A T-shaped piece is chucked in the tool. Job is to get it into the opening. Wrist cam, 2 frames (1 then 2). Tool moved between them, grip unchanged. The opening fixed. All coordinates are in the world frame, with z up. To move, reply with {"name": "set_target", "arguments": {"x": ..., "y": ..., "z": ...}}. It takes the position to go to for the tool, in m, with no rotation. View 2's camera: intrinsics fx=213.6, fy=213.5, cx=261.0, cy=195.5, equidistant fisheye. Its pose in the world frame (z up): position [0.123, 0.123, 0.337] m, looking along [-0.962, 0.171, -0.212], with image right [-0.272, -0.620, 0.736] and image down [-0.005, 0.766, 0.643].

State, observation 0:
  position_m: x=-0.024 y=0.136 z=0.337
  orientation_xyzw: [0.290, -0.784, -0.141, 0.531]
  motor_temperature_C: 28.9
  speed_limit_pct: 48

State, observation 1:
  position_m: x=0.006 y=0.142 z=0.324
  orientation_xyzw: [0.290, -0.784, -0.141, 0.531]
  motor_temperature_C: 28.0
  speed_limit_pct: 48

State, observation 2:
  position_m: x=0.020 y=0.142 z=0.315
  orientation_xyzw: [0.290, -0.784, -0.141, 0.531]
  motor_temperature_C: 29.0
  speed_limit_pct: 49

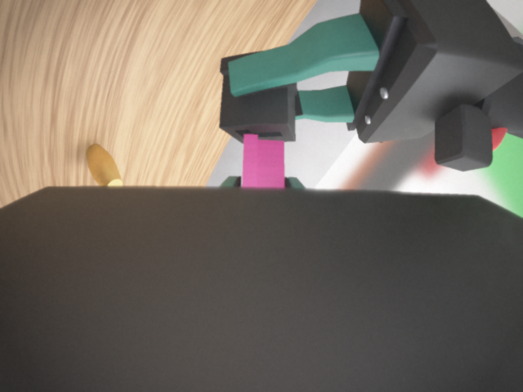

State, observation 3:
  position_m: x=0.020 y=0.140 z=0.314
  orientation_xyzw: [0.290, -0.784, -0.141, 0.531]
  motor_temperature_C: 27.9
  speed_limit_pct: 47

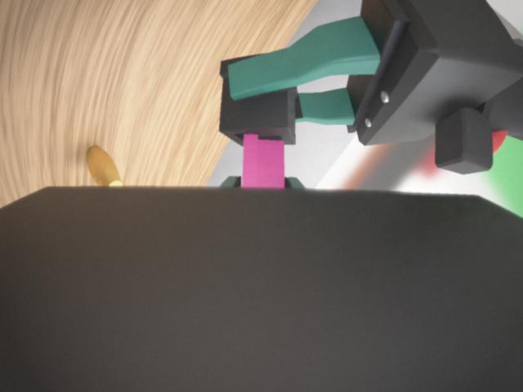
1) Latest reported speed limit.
47%
